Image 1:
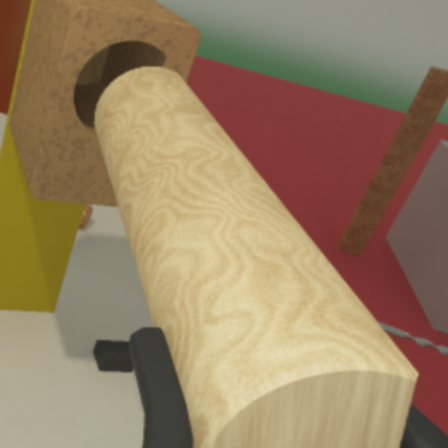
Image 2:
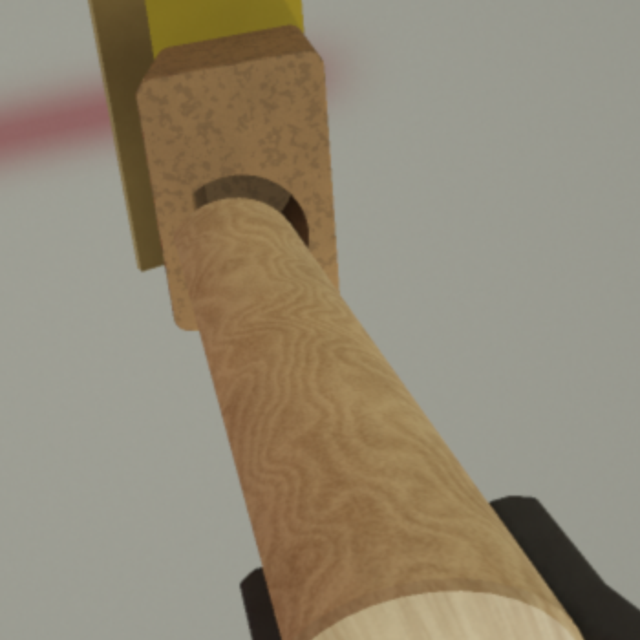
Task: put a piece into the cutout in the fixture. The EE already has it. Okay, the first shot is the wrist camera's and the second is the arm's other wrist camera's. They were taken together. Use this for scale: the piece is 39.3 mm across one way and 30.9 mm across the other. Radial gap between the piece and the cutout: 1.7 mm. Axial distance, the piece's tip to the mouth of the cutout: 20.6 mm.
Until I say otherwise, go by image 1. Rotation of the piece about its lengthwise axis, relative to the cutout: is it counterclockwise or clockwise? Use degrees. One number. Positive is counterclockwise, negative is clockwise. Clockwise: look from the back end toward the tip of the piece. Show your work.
Across its tip, its midline runs from (108, 120) to (185, 113)
Matched to the cutout, that would run from (109, 109) to (183, 123)
So it's rolled about 17° counterclockwise
=> 17
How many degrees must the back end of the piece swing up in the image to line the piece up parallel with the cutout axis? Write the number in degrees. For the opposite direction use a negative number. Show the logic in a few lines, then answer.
Tip at (146, 116)
50 mm back along its center line: (179, 178)
If it were straight, that would be at (202, 183)
The difference has a component of 6.2 px up in the image
At about 2.93 px/mm, that's 6.2 / 2.93 = 2.1 mm
Its back end leans asin(2.1 / 50) = 2° that way, so its tip points down in the image
=> -2
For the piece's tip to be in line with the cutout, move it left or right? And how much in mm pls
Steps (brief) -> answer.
Tip at (146, 116), cutout at (125, 92)
Gap along the axis ≈ 20.6 mm
Pushed straight in, it lands at (129, 96)
Its miss has a component of 5.0 px right
Scale that way ≈ 2.39 px/mm
Offset = 5.0 / 2.39 = 2.1 mm
=> Left, 2.1 mm
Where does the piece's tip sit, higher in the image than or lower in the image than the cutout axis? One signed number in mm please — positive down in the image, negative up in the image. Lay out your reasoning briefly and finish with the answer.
Tip at (146, 116), cutout at (125, 92)
Gap along the axis ≈ 20.6 mm
Pushed straight in, it lands at (129, 96)
Its miss has a component of 4.4 px down in the image
Scale that way ≈ 2.32 px/mm
Offset = 4.4 / 2.32 = 1.9 mm
=> 1.9
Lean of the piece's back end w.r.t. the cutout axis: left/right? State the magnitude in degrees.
Left, 9 deg
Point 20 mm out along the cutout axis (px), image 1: (141, 111)
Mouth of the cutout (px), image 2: (239, 240)
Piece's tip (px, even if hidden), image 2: (231, 262)
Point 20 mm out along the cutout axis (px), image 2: (240, 264)
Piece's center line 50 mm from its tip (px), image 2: (265, 341)
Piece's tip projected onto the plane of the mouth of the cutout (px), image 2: (231, 237)
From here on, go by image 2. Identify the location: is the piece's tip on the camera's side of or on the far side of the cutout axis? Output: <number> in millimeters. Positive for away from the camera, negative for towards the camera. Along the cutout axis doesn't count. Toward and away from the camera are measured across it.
-1.2
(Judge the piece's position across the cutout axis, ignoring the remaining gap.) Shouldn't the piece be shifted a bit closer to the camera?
No
